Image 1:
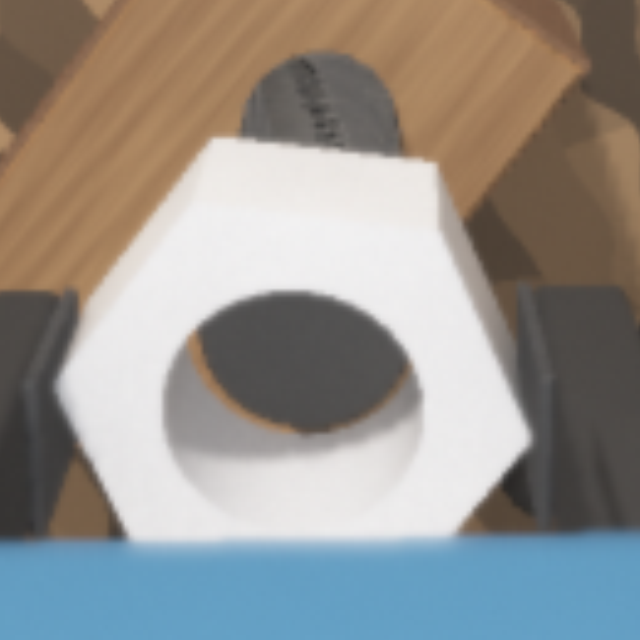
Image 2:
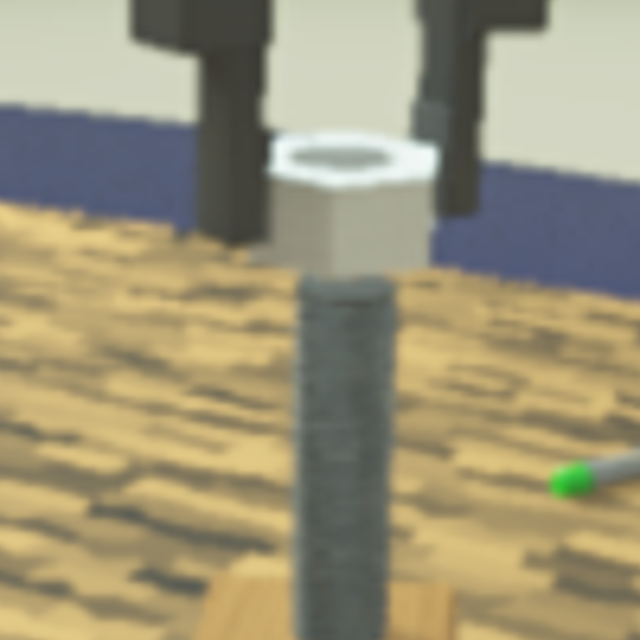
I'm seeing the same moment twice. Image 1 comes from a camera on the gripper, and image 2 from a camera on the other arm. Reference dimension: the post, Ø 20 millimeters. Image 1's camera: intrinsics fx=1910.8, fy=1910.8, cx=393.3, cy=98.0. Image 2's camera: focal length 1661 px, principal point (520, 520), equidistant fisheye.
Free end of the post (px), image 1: (306, 330)
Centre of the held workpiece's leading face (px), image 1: (303, 326)
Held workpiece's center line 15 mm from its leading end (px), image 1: (294, 401)
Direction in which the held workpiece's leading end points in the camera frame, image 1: [0.00, -0.27, 0.96]
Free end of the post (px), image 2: (347, 283)
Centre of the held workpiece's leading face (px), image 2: (339, 248)
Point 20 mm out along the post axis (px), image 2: (350, 175)
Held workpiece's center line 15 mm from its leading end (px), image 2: (342, 168)
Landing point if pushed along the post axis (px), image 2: (339, 280)
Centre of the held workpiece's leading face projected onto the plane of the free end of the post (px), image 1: (305, 302)

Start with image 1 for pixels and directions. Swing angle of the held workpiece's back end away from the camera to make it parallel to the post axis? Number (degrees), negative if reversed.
-2

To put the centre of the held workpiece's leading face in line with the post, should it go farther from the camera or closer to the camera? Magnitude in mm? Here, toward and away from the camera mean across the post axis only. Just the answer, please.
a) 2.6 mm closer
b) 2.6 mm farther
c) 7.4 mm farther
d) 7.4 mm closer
b

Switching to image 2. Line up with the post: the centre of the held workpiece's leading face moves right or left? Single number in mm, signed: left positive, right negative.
-1.5

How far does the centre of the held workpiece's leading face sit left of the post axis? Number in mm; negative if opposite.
1.5

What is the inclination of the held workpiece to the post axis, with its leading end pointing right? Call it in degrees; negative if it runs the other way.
0

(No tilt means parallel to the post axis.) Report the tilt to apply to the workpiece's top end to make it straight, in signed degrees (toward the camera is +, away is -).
-2°
